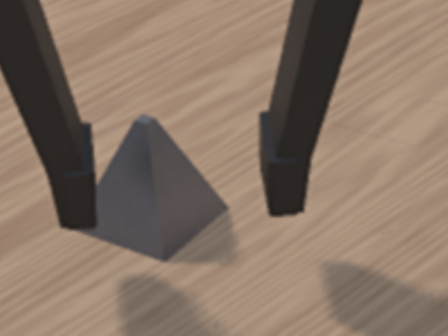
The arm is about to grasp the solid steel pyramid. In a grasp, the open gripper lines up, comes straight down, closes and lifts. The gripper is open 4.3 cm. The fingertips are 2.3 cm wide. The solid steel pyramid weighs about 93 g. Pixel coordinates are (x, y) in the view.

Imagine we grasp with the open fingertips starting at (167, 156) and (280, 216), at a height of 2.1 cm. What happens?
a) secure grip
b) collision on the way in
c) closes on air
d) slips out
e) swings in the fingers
b
